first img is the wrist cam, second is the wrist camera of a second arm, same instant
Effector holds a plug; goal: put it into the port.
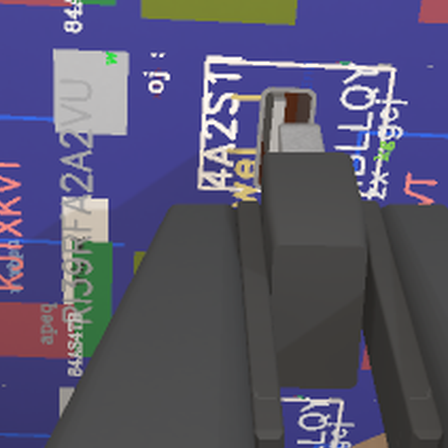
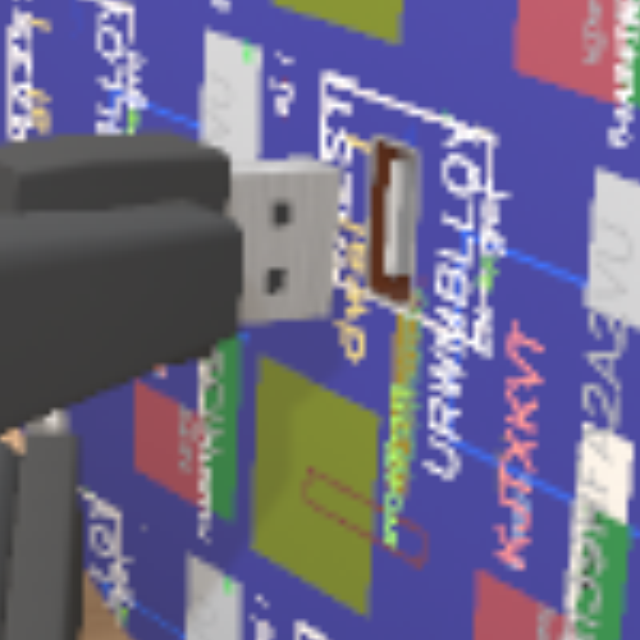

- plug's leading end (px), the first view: [296, 172]
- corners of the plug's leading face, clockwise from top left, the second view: [311, 156], [345, 167], [331, 317], [298, 303]
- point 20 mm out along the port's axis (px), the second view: [187, 260]
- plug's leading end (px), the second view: [321, 236]
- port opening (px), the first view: [284, 140]

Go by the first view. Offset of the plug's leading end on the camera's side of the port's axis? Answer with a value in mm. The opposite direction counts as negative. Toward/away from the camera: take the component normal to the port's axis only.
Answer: 0
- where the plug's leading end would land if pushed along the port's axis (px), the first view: [291, 139]

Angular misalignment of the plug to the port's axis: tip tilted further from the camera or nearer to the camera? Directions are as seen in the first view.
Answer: further

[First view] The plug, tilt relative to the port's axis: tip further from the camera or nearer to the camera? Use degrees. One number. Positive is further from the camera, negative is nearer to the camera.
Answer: 5
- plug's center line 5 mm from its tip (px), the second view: [269, 240]
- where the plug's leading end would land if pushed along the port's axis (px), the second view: [398, 222]
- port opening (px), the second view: [391, 223]
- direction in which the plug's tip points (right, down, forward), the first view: [0.03, -0.43, 0.90]
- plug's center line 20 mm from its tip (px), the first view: [308, 261]
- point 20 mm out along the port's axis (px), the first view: [298, 234]

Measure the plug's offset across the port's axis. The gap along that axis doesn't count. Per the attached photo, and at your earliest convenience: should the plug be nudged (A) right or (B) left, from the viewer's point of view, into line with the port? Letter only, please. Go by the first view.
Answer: B

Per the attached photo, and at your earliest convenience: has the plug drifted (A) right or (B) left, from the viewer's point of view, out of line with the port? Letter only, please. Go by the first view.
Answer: A
